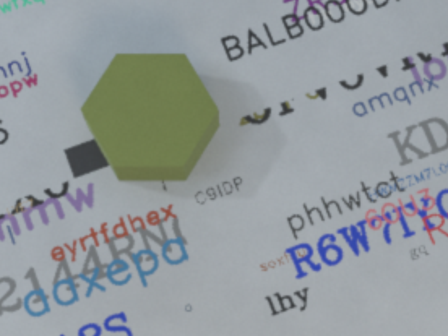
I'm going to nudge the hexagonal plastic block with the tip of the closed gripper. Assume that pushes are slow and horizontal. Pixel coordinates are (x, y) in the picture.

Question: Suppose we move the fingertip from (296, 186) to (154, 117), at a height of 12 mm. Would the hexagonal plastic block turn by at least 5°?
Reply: No
